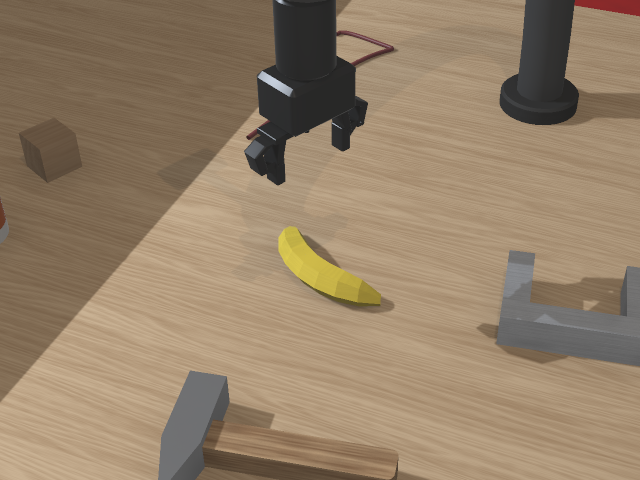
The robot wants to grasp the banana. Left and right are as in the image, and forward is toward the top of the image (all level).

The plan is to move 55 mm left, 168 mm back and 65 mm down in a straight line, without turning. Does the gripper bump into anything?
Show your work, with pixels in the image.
Path of the gripper's tip: (309, 163) to (238, 357)
Height above the table: 135 mm to 70 mm
Nothing is in the way.
Answer: No.
